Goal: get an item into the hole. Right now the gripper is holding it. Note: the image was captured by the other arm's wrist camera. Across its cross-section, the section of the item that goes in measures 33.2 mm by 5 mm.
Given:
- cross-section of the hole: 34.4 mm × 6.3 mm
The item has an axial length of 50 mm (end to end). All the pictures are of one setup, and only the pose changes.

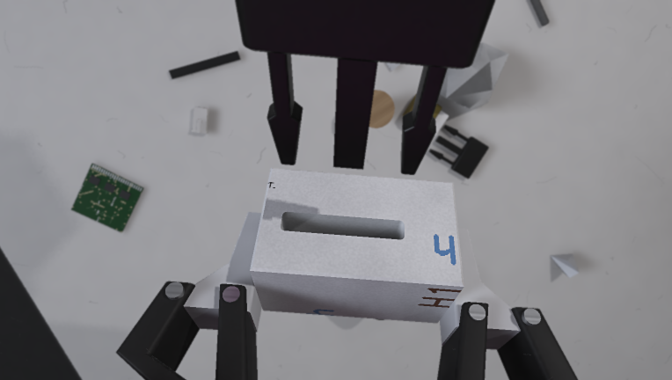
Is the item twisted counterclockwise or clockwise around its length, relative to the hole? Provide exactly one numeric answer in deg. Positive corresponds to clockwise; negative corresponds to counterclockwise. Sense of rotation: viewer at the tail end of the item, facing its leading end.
0

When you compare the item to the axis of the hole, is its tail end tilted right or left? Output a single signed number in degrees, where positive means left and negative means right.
0

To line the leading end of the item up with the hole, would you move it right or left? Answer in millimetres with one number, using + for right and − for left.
0

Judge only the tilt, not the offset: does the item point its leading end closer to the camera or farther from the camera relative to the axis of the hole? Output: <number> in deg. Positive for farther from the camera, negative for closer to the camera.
0

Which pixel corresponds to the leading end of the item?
(348, 161)

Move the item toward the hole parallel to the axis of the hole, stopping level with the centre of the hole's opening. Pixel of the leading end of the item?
(343, 225)

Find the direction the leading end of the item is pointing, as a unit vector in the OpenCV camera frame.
[-0.06, 0.55, 0.83]

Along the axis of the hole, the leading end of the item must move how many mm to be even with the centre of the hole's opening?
28 mm

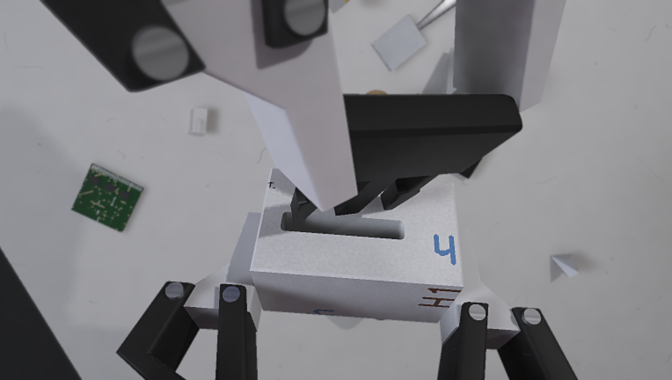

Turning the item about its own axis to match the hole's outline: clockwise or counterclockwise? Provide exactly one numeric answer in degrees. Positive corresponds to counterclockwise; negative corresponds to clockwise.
-19

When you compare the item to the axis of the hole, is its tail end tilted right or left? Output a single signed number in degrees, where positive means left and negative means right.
-17

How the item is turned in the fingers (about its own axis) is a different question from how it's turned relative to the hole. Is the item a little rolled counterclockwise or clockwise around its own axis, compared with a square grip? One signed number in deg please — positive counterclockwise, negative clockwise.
-18

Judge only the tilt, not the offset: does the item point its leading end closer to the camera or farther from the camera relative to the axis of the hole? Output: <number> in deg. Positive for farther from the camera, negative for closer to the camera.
12

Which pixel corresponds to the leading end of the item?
(344, 206)

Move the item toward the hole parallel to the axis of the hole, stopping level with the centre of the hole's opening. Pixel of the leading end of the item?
(343, 214)

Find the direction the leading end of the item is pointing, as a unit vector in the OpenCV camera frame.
[-0.34, 0.31, 0.89]

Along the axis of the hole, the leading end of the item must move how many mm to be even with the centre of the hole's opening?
4 mm

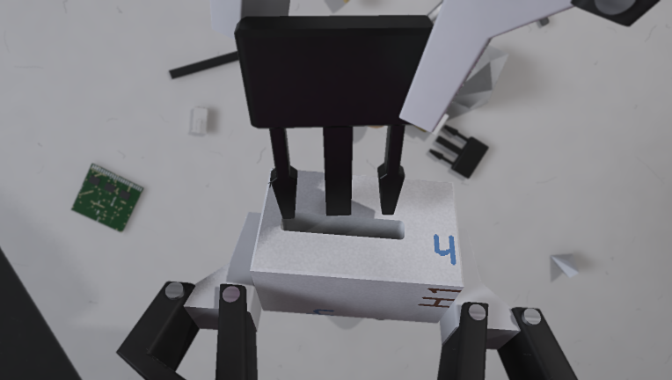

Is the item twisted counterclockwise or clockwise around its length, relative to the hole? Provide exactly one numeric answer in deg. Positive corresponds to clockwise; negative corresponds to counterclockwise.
-6

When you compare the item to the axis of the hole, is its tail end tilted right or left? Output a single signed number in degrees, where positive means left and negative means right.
3

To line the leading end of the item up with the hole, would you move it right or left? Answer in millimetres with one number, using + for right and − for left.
2

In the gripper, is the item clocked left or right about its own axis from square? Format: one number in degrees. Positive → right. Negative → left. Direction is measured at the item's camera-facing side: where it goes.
30

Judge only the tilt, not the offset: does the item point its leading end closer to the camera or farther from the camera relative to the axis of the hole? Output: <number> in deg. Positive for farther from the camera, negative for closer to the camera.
-11

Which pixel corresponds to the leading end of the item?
(338, 210)

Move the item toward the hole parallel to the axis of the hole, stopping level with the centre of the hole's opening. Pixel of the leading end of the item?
(337, 220)

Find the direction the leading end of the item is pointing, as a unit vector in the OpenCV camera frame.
[-0.02, 0.70, 0.71]

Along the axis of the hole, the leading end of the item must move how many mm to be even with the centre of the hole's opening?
5 mm
